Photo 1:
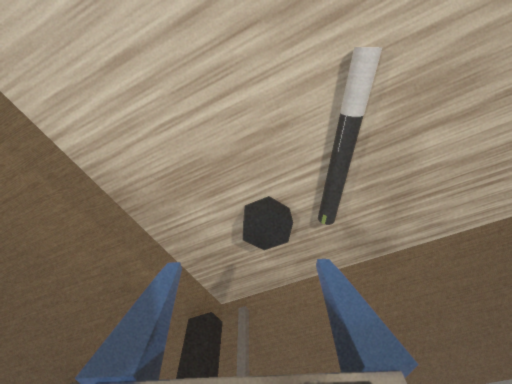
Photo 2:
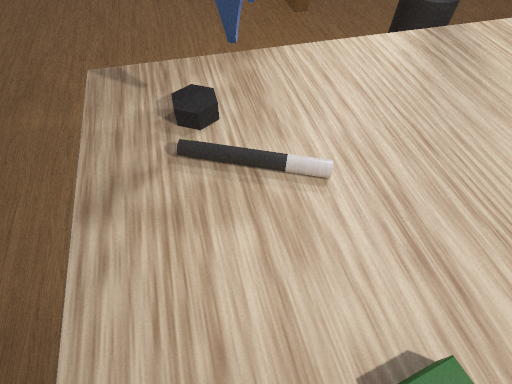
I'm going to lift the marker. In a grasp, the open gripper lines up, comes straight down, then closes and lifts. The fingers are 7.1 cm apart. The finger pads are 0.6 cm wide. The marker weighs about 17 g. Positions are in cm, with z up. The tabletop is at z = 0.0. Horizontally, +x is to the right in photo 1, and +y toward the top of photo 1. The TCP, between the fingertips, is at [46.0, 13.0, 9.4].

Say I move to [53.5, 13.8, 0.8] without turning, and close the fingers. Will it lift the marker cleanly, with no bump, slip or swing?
Yes

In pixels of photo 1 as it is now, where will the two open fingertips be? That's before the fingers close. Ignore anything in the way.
[296, 169] and [380, 168]

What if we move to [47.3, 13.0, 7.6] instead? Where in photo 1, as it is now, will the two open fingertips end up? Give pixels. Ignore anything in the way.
[211, 238] and [330, 236]

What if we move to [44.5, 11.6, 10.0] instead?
[154, 292] and [288, 288]

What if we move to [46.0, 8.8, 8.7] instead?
[195, 298] and [304, 294]

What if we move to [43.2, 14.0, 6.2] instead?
[144, 212] and [261, 210]

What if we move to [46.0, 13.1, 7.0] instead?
[190, 231] and [306, 229]

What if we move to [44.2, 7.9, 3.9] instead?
[186, 250] and [270, 248]

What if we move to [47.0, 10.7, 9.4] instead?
[205, 290] and [327, 286]

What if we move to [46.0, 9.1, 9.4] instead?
[192, 305] and [307, 302]
